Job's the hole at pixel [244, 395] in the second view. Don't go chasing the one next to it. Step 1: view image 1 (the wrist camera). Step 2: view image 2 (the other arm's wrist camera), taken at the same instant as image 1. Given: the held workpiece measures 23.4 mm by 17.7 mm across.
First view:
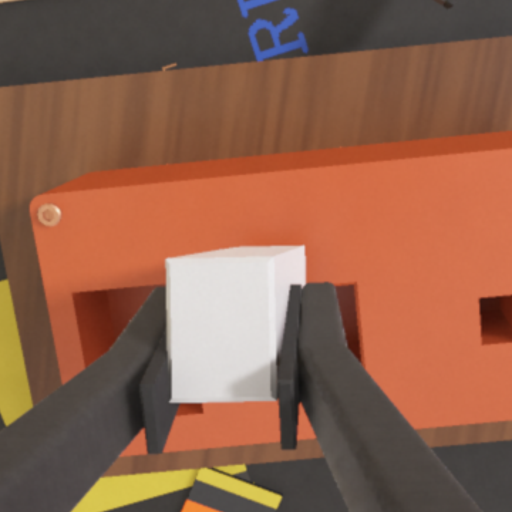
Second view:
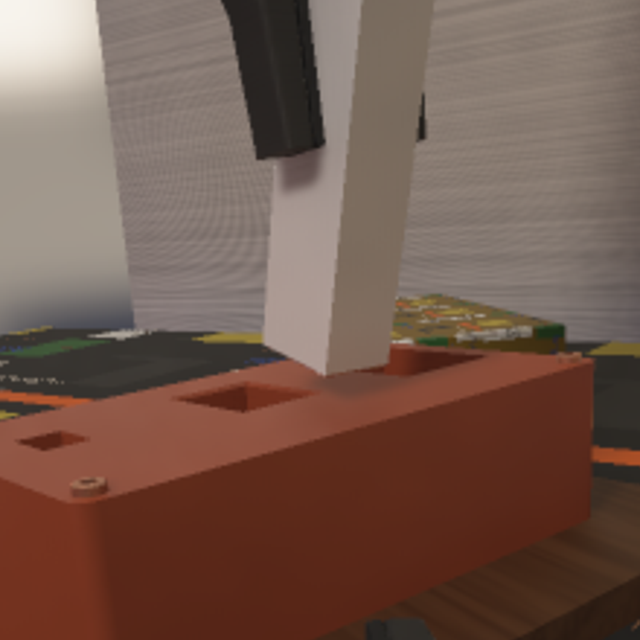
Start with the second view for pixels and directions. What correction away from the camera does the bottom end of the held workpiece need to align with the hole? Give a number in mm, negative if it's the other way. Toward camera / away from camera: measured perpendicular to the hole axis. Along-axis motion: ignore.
+6.9

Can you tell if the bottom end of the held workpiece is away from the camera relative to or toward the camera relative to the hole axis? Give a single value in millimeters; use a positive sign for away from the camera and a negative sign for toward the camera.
-6.9

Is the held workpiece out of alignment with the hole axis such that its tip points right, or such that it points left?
Left

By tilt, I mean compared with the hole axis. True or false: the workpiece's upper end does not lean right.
false

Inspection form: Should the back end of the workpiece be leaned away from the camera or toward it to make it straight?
The back end should be leaned 10° away from the camera.

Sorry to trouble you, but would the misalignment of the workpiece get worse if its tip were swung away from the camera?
Yes

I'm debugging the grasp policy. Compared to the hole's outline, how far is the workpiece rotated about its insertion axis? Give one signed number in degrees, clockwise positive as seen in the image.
4°

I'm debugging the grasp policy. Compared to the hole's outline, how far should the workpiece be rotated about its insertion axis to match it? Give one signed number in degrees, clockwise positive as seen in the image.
-4°
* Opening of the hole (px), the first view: [318, 337]
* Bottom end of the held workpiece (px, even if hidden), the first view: [272, 290]
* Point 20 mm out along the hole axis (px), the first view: [316, 366]
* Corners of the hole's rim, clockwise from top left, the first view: [273, 293], [354, 285], [363, 379], [284, 387]
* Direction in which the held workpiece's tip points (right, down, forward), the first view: [0.02, 0.02, 1.00]
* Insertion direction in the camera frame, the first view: [-0.01, -0.20, 0.98]
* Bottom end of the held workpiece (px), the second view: [323, 357]
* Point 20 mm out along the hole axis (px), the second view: [237, 310]
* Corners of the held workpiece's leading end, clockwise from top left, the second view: [268, 347], [322, 338], [381, 366], [325, 377]
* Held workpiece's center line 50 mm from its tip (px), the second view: [346, 121]
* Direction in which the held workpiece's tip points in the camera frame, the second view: [-0.06, 0.88, 0.48]
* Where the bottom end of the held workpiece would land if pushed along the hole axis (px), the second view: [326, 394]
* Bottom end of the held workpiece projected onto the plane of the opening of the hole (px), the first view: [274, 281]
